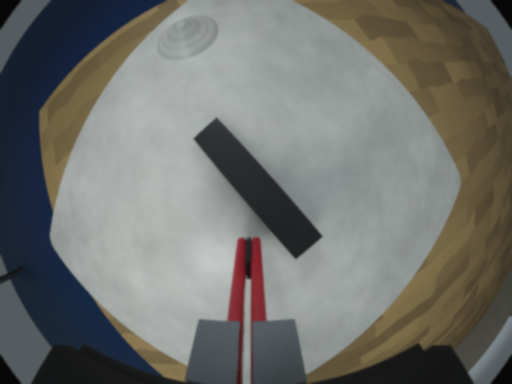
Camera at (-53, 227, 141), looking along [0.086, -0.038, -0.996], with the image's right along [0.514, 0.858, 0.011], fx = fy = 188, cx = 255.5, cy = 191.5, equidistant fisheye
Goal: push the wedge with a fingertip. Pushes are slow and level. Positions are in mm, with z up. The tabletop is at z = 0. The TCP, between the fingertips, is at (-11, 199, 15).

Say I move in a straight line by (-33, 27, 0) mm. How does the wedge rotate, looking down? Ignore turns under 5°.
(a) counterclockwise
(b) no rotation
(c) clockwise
c

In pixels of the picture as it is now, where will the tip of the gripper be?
(258, 186)

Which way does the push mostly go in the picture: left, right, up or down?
up
